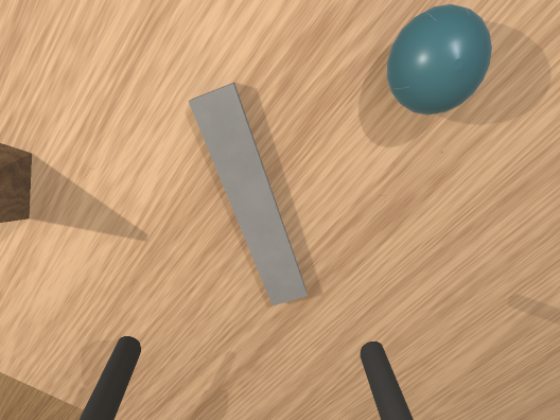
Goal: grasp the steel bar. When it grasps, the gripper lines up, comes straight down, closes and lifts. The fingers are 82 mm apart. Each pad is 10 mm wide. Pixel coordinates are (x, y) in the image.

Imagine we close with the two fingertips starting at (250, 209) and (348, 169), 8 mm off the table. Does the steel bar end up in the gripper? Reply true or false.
false
